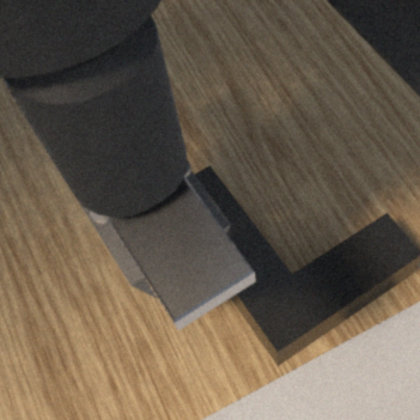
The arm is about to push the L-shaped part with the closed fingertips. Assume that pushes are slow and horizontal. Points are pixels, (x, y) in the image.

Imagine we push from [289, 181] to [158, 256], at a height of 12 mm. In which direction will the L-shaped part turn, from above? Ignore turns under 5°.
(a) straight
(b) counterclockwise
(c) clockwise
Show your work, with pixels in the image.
In the image, it goes mostly left.
The center of mass is at [283, 266].
The push's line passes above the center of mass.
Pushing left, above the center of mass, turns it counterclockwise.
Answer: b
